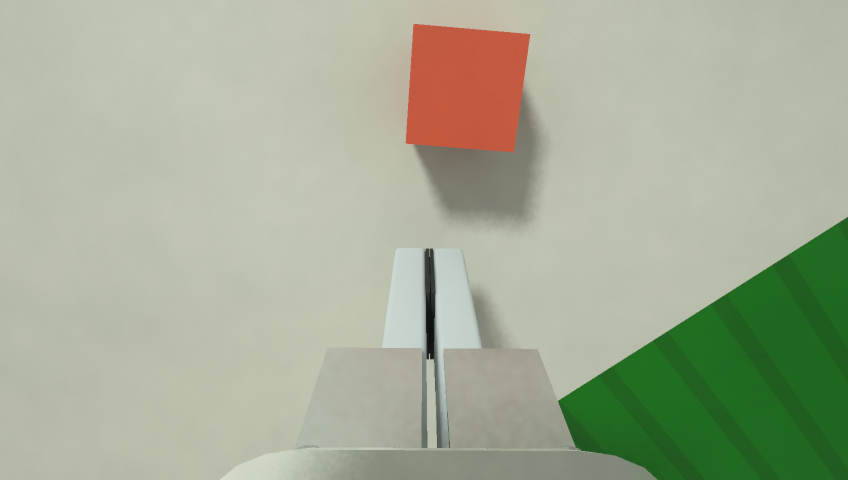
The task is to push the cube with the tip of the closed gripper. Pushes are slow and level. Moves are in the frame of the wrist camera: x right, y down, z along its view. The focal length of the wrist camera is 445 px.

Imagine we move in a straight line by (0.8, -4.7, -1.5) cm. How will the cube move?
It slides along with almost no turn.
